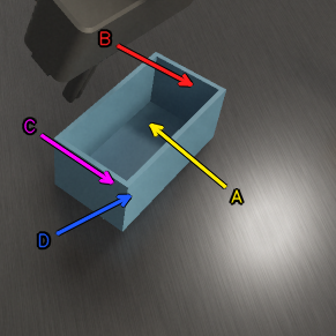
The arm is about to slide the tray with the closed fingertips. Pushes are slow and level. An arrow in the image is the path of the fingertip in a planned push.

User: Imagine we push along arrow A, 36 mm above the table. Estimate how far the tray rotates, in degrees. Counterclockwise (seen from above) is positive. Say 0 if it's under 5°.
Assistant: 14
